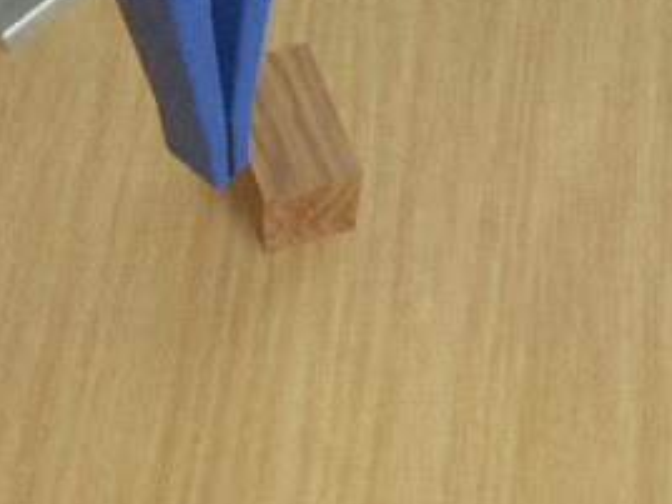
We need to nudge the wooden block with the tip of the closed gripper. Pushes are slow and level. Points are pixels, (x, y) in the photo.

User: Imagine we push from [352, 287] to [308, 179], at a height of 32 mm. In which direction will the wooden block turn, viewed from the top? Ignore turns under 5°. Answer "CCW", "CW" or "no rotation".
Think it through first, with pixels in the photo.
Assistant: In the photo, it goes mostly up.
The center of mass is at [285, 149]. Projected to the push's height, it's at [286, 126].
The push's line passes through the center of mass.
Pushing up, through the center of mass, slides it with almost no turn.
Answer: no rotation
